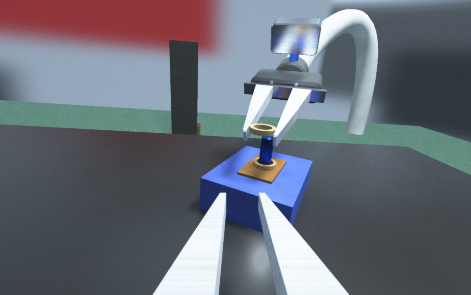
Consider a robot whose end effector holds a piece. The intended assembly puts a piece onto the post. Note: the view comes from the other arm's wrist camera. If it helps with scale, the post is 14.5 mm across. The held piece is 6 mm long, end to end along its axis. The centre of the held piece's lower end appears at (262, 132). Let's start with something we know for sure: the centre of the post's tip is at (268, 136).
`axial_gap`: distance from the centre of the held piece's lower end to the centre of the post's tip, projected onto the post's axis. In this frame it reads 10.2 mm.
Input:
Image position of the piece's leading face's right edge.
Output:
(275, 133)

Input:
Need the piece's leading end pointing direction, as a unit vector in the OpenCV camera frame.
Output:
[-0.07, 0.93, 0.35]

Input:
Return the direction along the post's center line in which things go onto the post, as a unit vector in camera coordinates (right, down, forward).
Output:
[-0.07, 0.94, 0.34]

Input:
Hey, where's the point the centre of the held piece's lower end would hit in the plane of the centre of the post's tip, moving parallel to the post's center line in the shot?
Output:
(261, 141)

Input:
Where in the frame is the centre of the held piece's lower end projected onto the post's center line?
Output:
(269, 127)

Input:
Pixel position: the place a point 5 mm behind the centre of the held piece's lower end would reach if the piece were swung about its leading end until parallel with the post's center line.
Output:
(262, 127)
